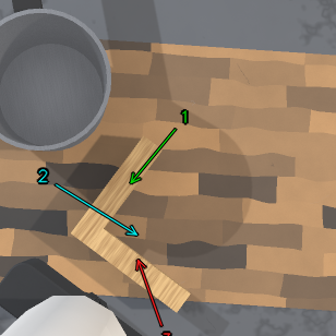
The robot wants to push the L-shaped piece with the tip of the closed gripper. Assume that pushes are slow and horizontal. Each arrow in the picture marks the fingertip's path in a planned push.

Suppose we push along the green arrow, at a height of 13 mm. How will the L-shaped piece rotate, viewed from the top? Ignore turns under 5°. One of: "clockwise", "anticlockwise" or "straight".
anticlockwise

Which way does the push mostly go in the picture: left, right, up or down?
down

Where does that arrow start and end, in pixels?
From (175, 129) to (131, 182)
